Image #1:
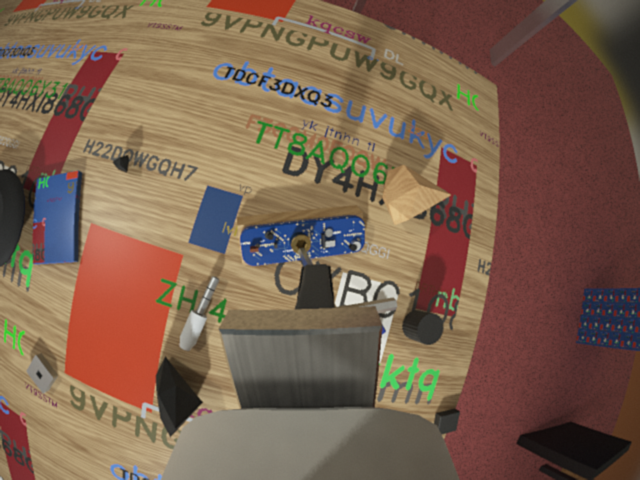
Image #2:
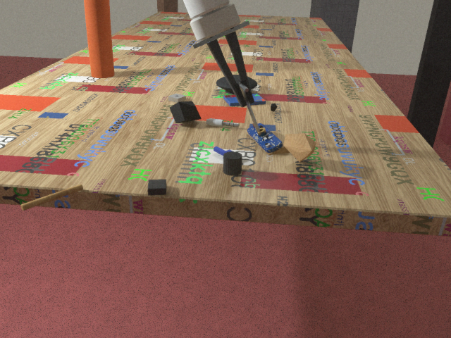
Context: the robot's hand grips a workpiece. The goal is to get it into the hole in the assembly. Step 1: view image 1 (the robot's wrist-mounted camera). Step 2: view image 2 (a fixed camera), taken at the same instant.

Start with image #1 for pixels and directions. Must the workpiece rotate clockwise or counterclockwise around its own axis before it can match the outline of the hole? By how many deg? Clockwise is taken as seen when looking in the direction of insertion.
Hard to tell from this view: probably between 14 degrees clockwise and 14 degrees counterclockwise. I'd look again from closer, or from another side.
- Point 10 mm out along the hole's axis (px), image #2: (259,124)
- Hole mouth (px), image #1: (301,244)
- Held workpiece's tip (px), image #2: (258,131)
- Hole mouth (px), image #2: (261,130)
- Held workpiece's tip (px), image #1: (301,251)
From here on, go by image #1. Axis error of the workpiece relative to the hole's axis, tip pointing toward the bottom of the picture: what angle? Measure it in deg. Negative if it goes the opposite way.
-1
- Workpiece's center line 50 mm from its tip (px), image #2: (247,104)
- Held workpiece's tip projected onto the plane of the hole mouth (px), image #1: (301,251)
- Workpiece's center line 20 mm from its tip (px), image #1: (307,261)
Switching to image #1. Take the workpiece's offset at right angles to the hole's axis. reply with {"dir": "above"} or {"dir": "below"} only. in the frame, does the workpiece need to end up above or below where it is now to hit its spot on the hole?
{"dir": "above"}
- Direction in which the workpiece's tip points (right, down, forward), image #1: [-0.22, -0.29, 0.93]
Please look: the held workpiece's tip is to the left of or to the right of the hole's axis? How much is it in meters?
Right, 0.0002 m
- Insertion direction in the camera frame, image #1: [-0.25, -0.27, 0.93]
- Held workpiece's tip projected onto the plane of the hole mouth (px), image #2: (258,131)
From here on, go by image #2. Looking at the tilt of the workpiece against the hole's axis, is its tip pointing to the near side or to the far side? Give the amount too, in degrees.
Near side, 1 degree
